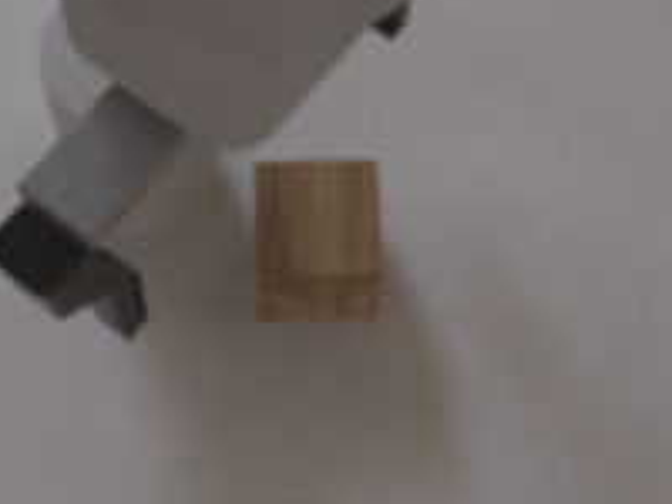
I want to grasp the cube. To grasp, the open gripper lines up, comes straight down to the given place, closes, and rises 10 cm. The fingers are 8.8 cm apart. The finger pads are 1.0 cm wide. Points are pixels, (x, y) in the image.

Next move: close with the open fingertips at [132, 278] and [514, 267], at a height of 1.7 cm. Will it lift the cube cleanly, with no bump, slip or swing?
Yes.
